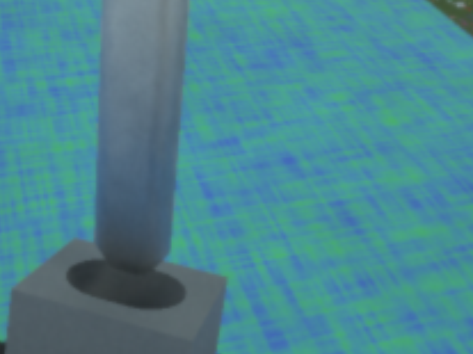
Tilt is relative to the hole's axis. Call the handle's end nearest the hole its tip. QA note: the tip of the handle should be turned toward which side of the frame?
Left
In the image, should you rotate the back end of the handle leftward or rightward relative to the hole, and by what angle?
Rightward, 4°
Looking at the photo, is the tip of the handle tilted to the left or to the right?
To the right.
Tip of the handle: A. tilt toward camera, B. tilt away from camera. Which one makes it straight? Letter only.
A
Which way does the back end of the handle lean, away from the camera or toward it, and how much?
Toward the camera, 11 degrees.
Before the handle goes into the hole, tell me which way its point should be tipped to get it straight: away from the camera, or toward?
Toward
